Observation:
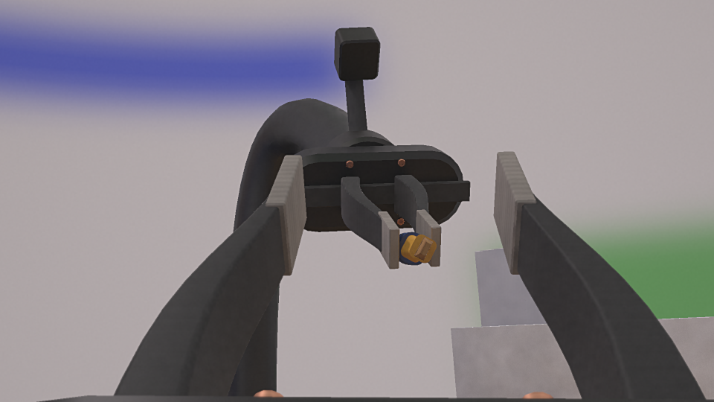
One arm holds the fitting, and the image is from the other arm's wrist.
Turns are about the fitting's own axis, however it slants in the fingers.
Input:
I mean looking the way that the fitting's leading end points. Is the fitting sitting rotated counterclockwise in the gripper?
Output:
Yes
